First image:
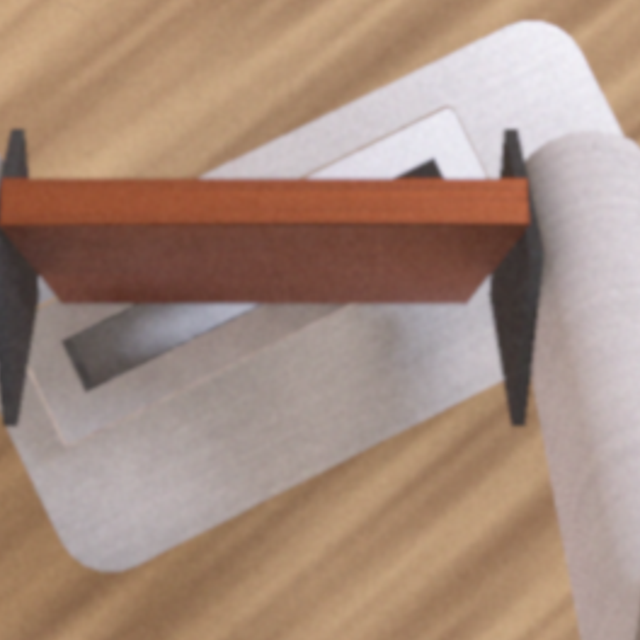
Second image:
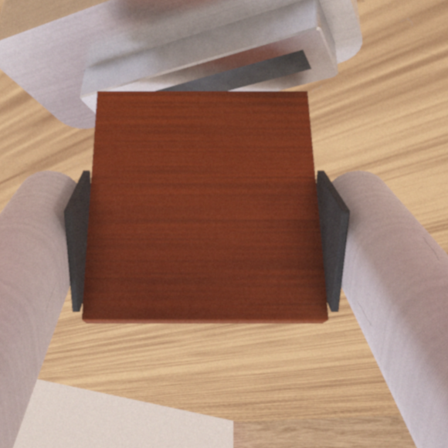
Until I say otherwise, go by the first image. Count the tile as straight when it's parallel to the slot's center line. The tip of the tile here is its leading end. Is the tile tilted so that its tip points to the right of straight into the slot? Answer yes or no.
yes
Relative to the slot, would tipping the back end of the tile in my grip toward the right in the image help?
Yes
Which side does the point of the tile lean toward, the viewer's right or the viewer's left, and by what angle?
The viewer's right, 3°
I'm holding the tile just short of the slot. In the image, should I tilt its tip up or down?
Up
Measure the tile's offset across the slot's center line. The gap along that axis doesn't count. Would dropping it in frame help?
No
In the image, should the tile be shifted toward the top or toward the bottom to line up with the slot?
Toward the top
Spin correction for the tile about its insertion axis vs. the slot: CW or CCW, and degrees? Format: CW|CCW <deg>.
CCW 26
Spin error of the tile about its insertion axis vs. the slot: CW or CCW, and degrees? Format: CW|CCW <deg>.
CW 26
